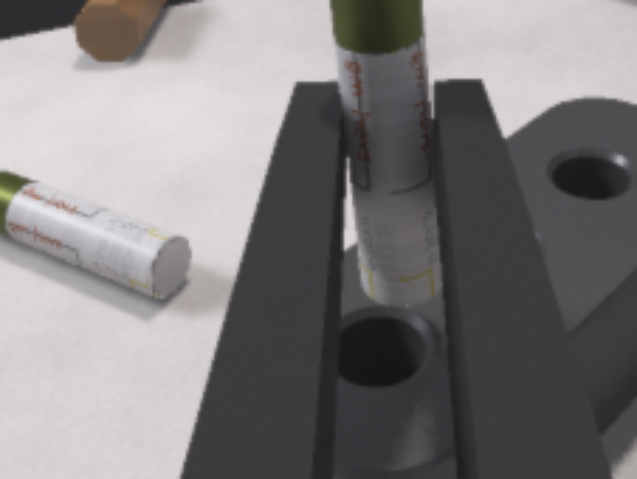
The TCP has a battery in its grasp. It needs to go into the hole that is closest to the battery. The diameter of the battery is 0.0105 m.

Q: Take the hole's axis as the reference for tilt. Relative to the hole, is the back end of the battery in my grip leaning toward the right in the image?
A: No
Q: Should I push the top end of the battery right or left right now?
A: Right
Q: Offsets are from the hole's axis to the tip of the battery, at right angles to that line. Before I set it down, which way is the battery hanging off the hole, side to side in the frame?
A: Right
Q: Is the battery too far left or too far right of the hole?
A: right
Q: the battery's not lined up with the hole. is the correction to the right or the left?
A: to the left
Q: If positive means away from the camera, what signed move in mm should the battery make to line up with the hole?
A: -3.0 mm
